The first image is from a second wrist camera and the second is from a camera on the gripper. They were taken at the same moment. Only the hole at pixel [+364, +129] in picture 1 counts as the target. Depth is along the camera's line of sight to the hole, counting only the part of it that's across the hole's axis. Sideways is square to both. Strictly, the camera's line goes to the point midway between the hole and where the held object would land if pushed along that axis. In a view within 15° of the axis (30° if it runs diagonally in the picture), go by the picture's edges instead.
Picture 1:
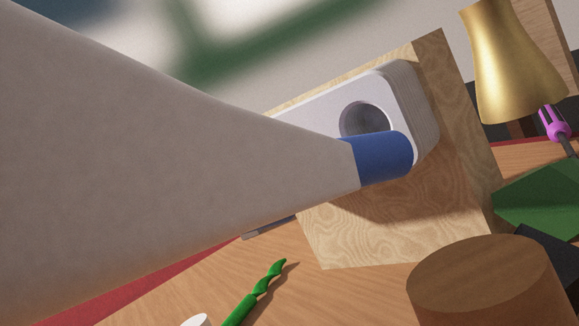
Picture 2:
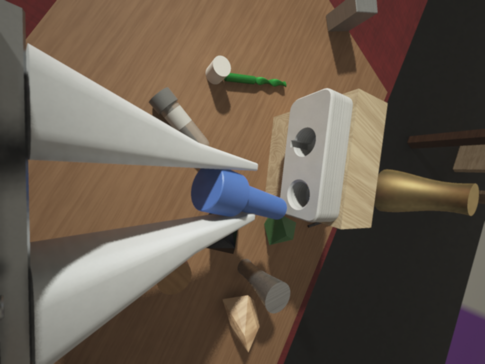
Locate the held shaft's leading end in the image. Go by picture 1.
(394, 154)

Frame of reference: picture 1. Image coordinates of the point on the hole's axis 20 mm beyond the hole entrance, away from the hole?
(340, 147)

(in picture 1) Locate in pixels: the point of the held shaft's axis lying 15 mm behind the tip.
(365, 159)

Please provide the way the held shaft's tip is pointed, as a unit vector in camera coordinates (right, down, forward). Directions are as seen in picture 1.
[0.81, -0.14, 0.57]

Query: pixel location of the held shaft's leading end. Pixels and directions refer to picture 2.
(277, 208)

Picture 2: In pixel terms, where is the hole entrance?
(297, 194)

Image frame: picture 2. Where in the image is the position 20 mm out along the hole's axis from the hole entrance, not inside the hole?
(277, 193)

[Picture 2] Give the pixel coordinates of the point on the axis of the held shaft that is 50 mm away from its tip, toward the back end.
(236, 195)

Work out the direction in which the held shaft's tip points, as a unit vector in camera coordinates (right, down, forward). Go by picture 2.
[0.66, 0.25, 0.71]

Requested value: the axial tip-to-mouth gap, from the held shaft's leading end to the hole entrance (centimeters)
1.02 cm

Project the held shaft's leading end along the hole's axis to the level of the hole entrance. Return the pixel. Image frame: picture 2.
(286, 208)

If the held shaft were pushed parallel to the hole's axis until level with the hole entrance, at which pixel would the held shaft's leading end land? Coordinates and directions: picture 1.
(404, 144)

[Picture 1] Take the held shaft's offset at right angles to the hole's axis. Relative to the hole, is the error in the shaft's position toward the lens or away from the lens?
Toward the lens

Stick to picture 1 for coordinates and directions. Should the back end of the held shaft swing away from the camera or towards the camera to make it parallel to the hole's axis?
towards

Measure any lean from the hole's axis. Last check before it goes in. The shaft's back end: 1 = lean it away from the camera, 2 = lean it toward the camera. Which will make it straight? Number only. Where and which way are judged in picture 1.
2
